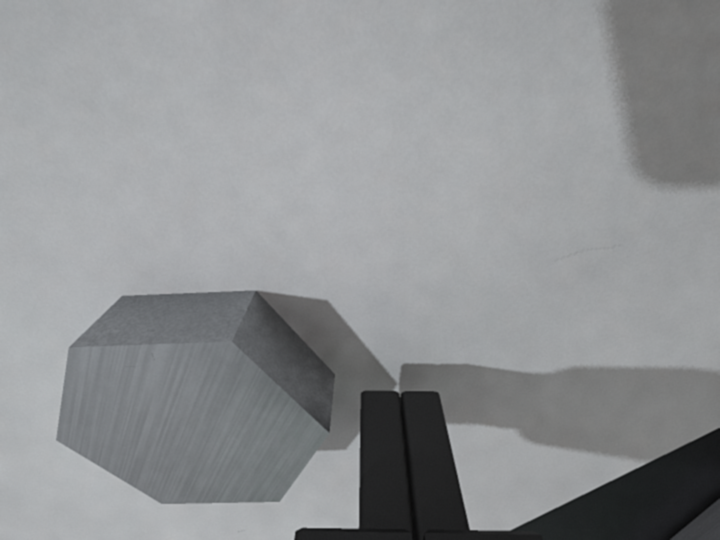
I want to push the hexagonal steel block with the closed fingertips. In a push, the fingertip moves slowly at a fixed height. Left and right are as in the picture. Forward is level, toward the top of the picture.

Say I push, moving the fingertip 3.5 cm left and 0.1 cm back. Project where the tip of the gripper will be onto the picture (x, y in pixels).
(269, 410)

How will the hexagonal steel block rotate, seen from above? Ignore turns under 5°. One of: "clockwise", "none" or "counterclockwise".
none
